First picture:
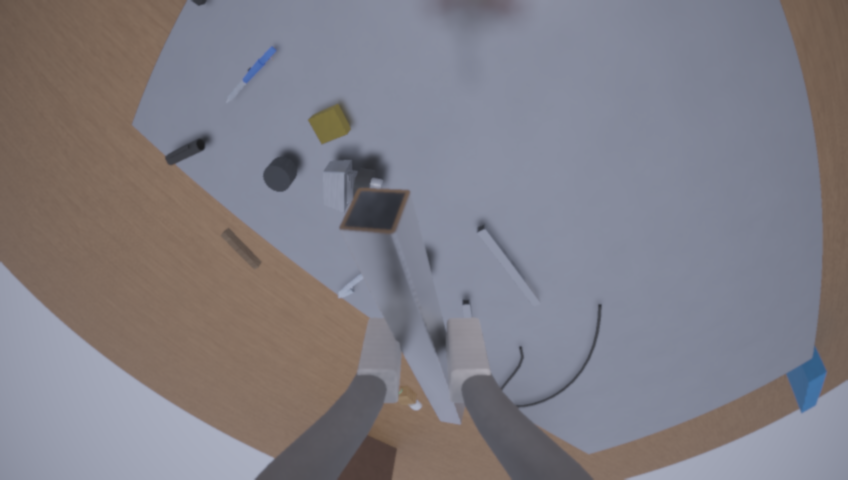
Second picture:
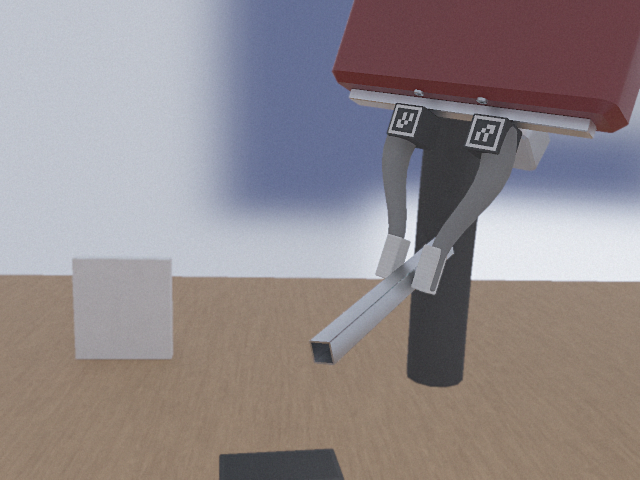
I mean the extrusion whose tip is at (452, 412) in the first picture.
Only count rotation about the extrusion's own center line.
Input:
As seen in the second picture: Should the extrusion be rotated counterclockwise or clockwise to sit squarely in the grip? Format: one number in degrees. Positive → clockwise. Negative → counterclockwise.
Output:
+14
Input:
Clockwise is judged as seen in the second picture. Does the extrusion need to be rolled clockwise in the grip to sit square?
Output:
Yes
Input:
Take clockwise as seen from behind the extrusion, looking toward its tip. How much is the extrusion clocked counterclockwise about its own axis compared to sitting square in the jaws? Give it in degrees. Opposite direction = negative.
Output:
-14
